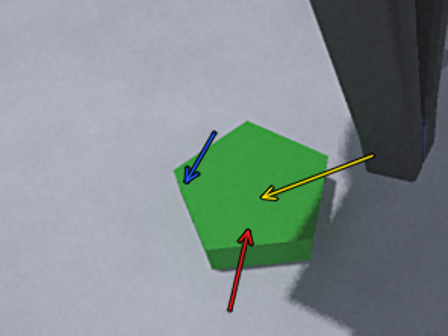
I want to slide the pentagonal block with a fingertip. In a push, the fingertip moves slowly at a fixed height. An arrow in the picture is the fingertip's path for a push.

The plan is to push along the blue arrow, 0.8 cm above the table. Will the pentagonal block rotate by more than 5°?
Yes
